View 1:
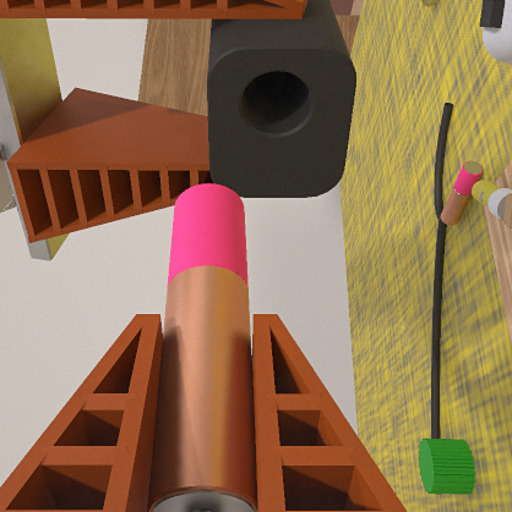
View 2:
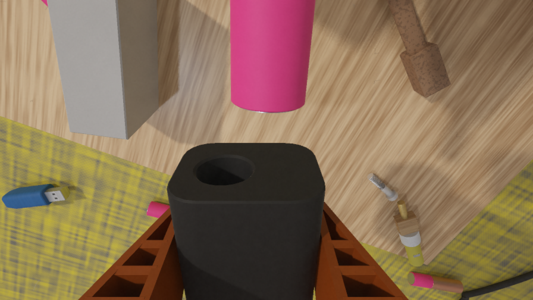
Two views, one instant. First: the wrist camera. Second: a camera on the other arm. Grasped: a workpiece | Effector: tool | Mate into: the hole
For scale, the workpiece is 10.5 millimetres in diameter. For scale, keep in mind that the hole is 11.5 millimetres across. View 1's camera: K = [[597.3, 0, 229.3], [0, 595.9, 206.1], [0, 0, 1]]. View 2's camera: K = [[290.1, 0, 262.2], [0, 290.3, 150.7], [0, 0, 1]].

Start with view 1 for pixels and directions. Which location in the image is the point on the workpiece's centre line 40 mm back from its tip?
(204,473)
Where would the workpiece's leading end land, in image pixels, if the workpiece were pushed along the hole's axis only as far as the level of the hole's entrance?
(212,148)
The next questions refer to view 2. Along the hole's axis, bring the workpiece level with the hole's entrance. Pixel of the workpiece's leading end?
(266,199)
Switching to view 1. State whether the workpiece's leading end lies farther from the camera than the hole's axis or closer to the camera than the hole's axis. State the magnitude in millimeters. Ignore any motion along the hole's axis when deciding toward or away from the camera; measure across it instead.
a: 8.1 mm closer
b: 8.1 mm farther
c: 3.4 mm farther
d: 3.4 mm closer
b
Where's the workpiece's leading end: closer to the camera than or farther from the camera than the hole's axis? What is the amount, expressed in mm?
farther, 8.1 mm
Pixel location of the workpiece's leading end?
(209,209)
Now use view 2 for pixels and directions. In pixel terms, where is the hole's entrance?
(224,168)
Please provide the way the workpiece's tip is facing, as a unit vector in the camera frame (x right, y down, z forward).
[-0.04, 0.90, 0.43]
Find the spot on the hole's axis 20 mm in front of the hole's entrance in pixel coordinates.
(217,66)
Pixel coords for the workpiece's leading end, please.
(267,102)
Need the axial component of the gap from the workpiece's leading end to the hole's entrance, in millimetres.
16.8 mm
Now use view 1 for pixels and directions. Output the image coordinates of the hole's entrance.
(276,104)
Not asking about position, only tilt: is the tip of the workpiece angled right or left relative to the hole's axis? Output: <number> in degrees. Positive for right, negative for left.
-1
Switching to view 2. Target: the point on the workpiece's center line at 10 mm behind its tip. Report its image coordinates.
(271,26)
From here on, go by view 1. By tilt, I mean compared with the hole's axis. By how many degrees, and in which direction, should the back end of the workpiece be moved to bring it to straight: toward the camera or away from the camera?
2°, toward the camera
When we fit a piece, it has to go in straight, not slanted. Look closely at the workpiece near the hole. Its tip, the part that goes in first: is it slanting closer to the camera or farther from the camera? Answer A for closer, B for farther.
A
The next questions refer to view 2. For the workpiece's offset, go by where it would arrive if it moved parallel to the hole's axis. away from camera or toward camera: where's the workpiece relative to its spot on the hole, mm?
toward camera, 11.2 mm
